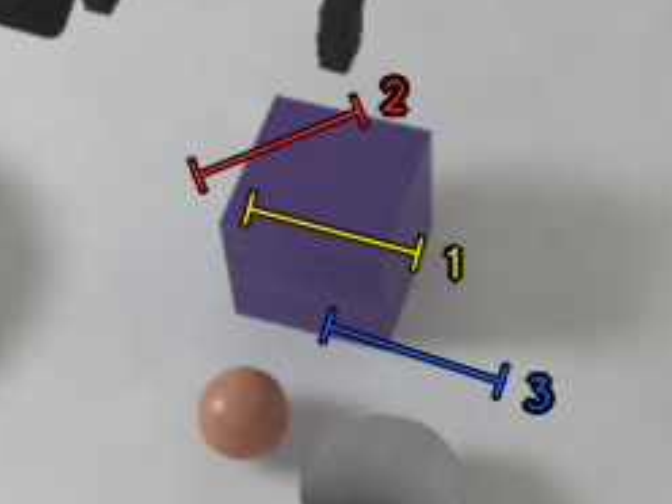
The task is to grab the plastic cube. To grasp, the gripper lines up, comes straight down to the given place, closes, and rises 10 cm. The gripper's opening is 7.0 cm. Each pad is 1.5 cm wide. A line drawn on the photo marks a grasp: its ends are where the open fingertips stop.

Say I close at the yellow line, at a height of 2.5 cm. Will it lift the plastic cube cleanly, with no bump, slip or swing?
Yes.
